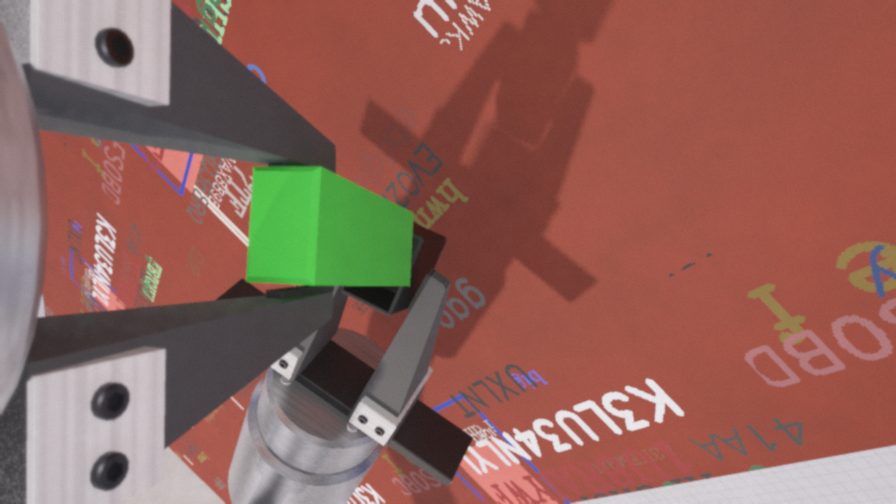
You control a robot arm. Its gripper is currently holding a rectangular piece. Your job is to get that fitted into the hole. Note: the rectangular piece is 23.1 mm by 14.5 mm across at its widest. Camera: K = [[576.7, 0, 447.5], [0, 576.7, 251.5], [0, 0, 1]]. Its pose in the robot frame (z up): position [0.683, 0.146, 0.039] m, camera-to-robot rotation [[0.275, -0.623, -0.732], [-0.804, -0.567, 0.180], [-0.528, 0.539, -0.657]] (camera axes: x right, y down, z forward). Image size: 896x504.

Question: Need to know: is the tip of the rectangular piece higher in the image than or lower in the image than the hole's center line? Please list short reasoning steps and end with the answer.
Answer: Tip at (390, 248), hole at (380, 265)
Gap along the axis ≈ 2.0 mm
Pushed straight in, it lands at (392, 248)
Its miss has a component of 15.2 px up in the image
Scale that way ≈ 3.1 px/mm
Offset = 15.2 / 3.1 = 4.9 mm
=> Higher
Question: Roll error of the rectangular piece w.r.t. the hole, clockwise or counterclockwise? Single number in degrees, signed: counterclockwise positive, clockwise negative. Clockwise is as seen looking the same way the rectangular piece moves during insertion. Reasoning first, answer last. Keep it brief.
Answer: Across its tip, its midline runs from (388, 281) to (392, 216)
Matched to the hole, that would run from (377, 278) to (404, 219)
So it's rolled about 23° counterclockwise
=> 23
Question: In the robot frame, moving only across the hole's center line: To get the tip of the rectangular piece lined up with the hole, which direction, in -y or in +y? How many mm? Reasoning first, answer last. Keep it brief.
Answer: Move down in the image ≈ 4.9 mm, along [-0.60, -0.63, 0.49]
Move away from the camera ≈ 4.5 mm, along [-0.49, 0.77, 0.40]
y: 4.9 × -0.63 + 4.5 × 0.77 = 0.4 mm
=> +y, 0.4 mm
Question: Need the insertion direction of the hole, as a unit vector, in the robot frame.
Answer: [-0.63, 0.00, -0.77]
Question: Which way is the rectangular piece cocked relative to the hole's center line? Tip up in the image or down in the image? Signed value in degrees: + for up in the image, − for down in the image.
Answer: -4
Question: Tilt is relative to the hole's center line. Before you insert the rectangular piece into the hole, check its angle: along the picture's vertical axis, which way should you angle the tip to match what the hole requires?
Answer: Up
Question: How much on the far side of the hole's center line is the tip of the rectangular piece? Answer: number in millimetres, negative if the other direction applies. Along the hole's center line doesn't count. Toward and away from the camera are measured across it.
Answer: -4.5
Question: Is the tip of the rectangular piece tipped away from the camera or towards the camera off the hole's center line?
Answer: Away
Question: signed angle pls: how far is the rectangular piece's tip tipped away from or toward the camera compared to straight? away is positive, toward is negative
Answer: +3°
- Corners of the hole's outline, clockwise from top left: (373, 217), (419, 239), (388, 312), (343, 289)
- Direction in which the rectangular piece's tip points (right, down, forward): [0.19, 0.06, 0.98]
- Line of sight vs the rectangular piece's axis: 17°
